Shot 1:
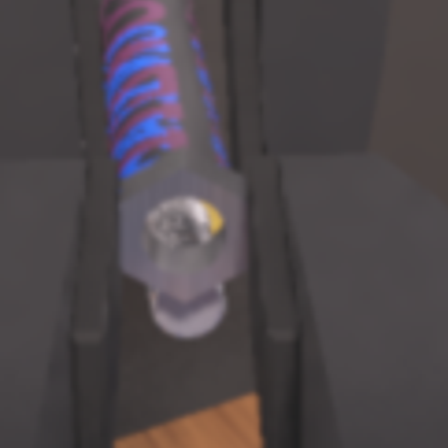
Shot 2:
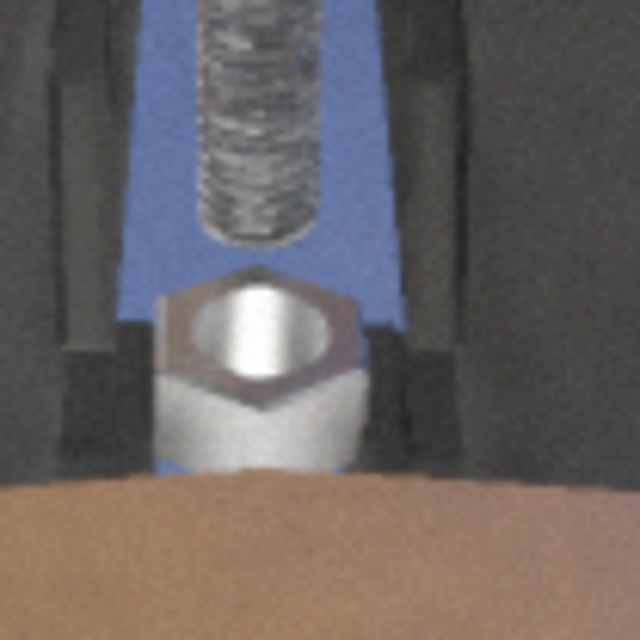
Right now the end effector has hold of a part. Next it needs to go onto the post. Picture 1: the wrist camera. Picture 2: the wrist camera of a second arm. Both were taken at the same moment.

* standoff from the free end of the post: 0 mm
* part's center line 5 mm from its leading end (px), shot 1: (183, 235)
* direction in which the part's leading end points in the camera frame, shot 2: [0.05, -0.88, -0.48]
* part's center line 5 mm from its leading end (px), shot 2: (256, 416)
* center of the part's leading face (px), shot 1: (183, 210)
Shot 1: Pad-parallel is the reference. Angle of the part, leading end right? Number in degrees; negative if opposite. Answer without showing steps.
0
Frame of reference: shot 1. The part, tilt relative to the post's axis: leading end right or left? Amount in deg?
3° right
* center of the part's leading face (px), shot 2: (261, 331)
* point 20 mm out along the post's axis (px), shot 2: (261, 532)
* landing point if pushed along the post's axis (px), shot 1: (183, 208)
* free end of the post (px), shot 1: (188, 306)
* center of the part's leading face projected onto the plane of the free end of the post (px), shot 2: (261, 324)
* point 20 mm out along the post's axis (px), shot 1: (205, 430)
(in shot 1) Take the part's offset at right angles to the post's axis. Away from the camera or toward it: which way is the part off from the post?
toward
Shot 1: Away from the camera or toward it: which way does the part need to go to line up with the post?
away
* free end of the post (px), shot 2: (259, 216)
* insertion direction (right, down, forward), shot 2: [0.00, -0.88, -0.48]
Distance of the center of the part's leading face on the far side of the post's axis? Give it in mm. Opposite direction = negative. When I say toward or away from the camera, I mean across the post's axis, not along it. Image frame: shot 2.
-9
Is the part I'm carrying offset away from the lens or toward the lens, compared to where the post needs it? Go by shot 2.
It's offset toward the lens.
